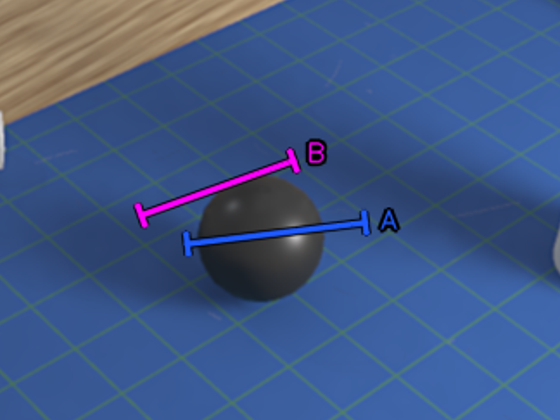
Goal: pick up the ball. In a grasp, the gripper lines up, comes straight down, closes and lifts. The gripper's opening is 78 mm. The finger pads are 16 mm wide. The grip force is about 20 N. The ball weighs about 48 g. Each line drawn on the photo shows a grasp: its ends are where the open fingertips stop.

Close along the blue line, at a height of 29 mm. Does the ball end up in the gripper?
Yes.
